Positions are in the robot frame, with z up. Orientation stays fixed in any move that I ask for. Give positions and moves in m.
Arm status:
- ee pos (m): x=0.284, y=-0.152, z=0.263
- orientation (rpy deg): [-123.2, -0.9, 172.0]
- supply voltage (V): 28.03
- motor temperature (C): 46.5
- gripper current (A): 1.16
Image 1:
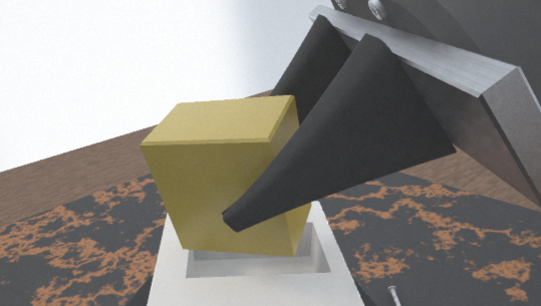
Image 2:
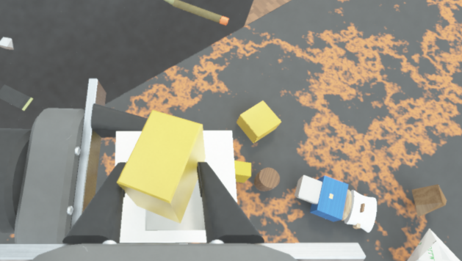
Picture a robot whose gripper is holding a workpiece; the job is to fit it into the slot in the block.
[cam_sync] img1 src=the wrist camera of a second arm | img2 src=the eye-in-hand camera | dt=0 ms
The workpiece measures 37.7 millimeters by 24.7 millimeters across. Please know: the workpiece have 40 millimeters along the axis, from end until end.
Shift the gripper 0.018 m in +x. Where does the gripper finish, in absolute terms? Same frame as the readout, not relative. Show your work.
Now at x=0.284, y=-0.152, z=0.263
Move by x=0.018, y=0.000, z=0.000
x: 0.284 + 0.018 = 0.302
y: -0.152 + 0.000 = -0.152
z: 0.263 + 0.000 = 0.263
=> x=0.302, y=-0.152, z=0.263

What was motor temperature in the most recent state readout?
46.5 C
